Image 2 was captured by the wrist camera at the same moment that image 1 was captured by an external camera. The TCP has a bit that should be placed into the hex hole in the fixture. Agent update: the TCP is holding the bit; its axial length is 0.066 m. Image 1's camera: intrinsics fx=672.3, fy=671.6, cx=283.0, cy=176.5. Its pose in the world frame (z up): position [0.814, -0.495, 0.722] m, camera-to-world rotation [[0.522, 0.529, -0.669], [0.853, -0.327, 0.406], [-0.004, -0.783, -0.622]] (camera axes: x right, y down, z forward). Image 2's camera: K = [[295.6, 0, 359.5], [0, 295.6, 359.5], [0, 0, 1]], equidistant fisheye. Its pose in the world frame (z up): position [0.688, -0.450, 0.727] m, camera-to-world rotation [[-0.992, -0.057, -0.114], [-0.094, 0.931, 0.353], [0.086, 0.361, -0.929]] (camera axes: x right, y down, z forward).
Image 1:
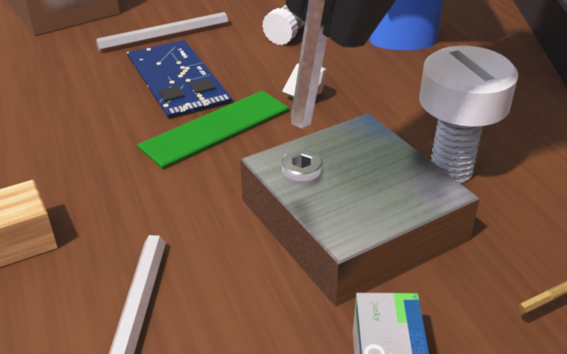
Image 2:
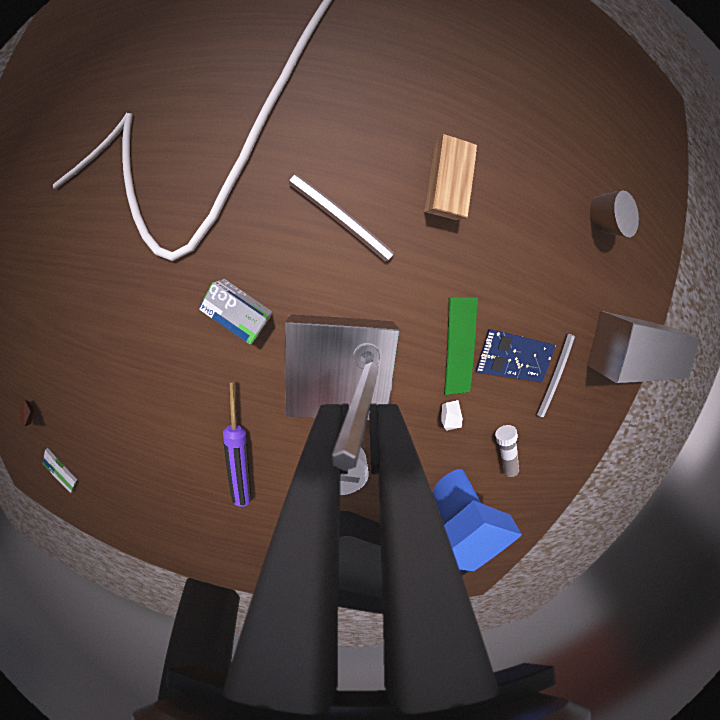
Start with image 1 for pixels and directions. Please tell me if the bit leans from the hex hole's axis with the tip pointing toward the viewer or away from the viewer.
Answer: away

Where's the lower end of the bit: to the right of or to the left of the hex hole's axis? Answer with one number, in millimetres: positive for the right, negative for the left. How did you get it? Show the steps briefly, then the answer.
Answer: Tip at [300, 121], hex hole at [302, 160]
Gap along the axis ≈ 15.3 mm
Pushed straight in, it lands at [299, 160]
Its miss has a component of 2.1 px to the left
Scale that way ≈ 3.09 px/mm
Offset = 2.1 / 3.09 = 0.7 mm
Final answer: -0.7

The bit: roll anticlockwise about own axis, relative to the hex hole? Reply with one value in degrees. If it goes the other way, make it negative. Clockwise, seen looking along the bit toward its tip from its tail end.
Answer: 6
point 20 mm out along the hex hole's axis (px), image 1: [302, 108]
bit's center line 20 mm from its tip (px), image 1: [308, 72]
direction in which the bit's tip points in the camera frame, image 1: [-0.10, 0.64, 0.76]
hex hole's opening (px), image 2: [367, 357]
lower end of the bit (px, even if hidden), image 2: [371, 368]
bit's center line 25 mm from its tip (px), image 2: [364, 392]
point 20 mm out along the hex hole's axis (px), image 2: [371, 373]
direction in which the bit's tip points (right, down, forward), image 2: [0.14, -0.32, 0.94]
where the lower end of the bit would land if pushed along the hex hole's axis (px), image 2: [367, 356]
